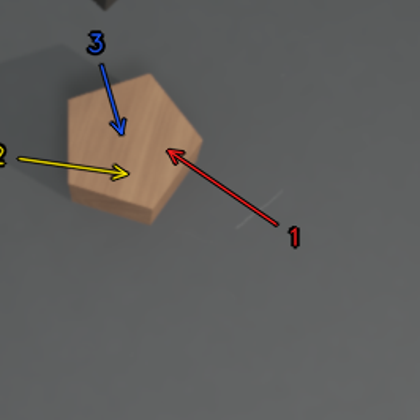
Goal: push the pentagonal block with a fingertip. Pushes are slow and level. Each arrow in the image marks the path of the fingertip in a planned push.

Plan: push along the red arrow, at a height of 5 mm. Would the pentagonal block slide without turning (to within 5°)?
No.
